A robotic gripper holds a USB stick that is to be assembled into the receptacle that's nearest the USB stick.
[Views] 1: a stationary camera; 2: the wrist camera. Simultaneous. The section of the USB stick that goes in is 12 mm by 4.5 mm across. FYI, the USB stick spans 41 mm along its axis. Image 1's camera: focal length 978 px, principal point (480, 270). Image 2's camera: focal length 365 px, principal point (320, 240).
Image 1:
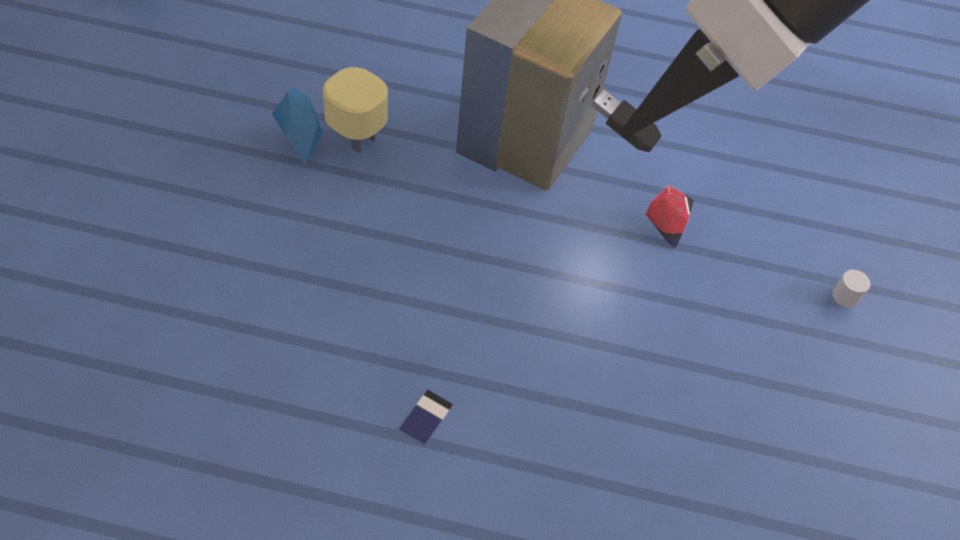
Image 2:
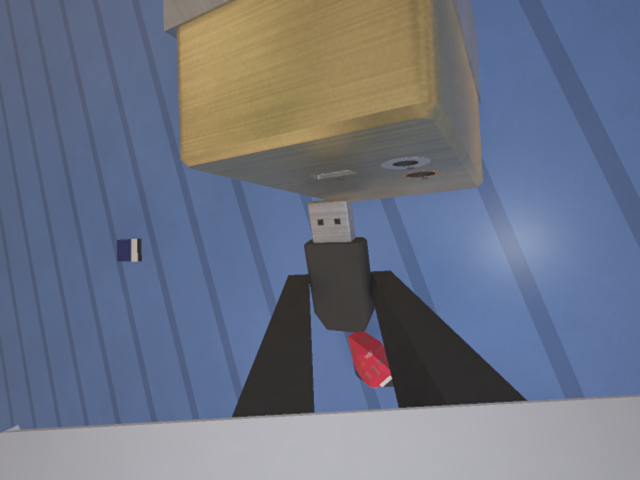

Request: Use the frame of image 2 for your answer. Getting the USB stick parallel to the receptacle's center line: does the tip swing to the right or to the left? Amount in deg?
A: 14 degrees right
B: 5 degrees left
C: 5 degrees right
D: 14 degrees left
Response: C
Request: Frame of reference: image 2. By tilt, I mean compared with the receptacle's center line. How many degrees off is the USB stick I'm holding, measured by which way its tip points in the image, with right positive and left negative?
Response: -5°
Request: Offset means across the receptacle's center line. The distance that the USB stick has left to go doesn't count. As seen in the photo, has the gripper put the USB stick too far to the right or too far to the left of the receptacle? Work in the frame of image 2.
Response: It has put it too far to the left.
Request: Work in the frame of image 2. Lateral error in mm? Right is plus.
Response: -1.4 mm
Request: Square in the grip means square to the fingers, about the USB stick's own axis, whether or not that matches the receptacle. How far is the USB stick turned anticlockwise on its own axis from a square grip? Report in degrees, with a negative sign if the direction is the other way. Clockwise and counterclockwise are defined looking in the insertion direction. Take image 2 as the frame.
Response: 26
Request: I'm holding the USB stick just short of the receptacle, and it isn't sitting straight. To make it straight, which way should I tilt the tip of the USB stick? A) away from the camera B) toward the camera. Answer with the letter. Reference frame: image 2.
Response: A
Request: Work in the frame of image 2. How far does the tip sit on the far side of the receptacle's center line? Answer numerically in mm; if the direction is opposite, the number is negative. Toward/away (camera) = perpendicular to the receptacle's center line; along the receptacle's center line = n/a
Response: -0.7
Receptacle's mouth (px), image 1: (584, 92)
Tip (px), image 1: (597, 97)
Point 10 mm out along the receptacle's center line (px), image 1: (601, 99)
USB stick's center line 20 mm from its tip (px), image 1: (625, 120)
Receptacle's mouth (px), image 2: (332, 174)
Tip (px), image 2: (329, 200)
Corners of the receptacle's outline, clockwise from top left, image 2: (309, 176), (349, 169), (356, 173), (317, 179)
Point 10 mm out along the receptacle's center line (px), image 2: (334, 208)
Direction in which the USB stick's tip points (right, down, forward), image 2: [-0.14, -0.96, -0.25]
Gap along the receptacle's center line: 7.7 mm
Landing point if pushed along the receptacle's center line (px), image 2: (328, 174)
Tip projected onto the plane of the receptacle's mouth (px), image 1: (584, 91)
